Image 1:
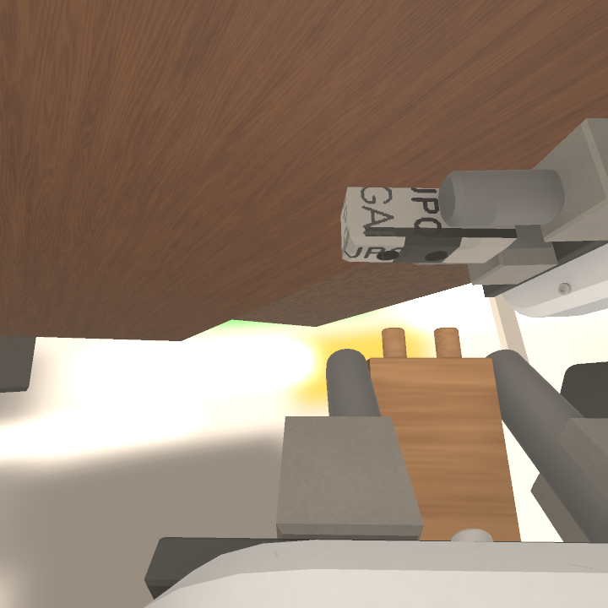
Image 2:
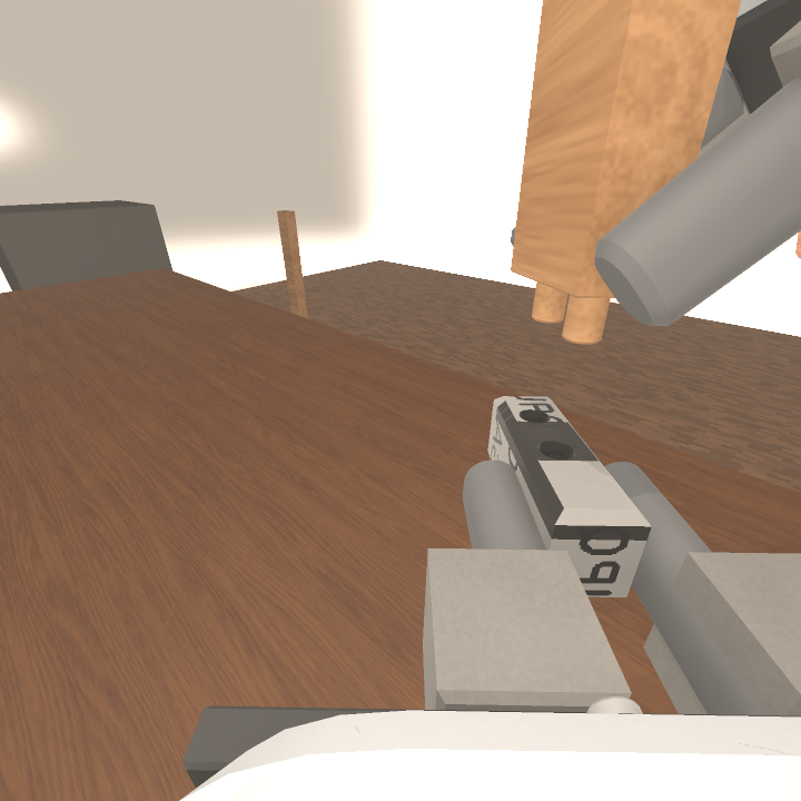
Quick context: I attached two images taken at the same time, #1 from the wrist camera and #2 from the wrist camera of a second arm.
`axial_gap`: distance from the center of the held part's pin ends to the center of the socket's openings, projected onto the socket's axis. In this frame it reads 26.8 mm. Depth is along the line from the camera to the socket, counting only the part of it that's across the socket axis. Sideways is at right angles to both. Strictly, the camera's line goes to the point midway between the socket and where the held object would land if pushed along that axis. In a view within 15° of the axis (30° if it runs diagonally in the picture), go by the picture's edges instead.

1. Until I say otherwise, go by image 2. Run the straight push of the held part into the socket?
No. Turn the held part 4° clockwise, as seen from its rear end. Then push it straight in.
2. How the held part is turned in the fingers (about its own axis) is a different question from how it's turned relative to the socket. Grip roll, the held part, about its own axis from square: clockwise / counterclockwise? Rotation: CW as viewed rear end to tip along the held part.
counterclockwise
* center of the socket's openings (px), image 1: [412, 256]
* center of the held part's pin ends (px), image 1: [419, 329]
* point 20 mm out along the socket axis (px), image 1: [417, 309]
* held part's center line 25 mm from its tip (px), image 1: [426, 406]
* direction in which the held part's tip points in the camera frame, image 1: [0.01, -0.96, 0.27]
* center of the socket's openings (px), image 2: [544, 431]
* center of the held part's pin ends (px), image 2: [562, 329]
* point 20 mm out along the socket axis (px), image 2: [558, 357]
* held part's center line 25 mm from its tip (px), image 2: [584, 207]
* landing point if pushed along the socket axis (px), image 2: [543, 431]
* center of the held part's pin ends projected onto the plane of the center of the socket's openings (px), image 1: [411, 256]
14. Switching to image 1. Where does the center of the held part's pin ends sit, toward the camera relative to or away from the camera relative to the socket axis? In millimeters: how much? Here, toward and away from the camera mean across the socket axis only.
0 mm
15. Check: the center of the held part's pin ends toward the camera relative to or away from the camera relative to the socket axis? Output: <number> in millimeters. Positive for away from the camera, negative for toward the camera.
0
